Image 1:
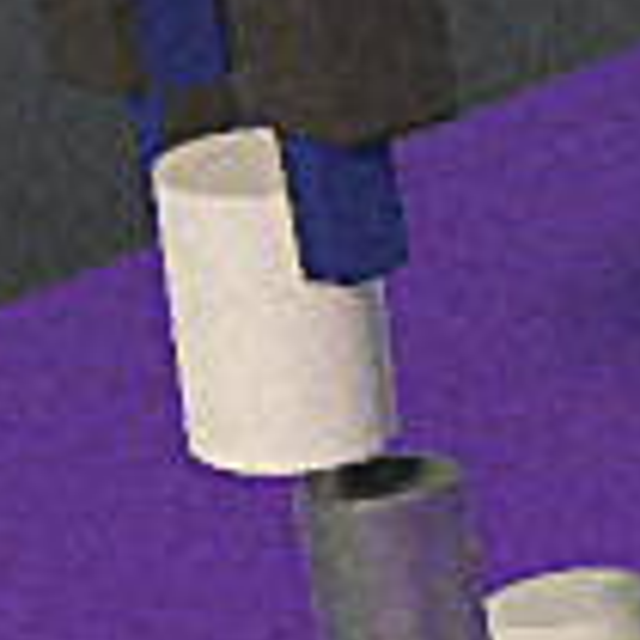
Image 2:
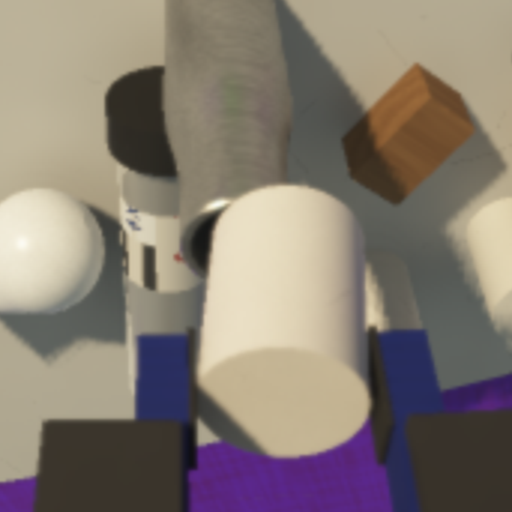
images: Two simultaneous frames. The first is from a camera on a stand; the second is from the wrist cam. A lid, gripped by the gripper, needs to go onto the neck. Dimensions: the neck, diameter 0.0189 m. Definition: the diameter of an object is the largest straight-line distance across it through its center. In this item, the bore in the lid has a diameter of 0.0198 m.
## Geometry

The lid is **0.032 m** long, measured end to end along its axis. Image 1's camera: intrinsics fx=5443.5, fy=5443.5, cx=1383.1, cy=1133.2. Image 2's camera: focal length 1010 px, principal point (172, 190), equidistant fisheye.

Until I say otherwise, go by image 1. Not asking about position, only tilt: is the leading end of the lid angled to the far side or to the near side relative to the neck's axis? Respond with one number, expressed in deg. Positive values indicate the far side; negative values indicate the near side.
5.3
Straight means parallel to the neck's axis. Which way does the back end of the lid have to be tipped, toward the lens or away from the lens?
Away from the lens
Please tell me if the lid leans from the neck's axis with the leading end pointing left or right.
left
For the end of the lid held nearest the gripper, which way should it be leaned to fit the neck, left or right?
left
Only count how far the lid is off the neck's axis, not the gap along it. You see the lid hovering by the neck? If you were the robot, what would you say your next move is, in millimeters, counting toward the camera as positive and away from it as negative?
+4.0 mm
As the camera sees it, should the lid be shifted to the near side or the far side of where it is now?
the near side
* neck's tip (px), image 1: (375, 478)
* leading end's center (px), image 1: (294, 436)
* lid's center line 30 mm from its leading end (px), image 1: (262, 178)
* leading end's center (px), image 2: (288, 243)
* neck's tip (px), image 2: (238, 245)
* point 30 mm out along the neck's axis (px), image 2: (248, 389)
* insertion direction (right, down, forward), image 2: [0.00, -0.63, 0.78]
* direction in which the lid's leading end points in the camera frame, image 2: [0.11, -0.63, 0.77]
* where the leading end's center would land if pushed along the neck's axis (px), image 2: (285, 221)
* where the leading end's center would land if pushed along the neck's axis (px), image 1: (302, 480)
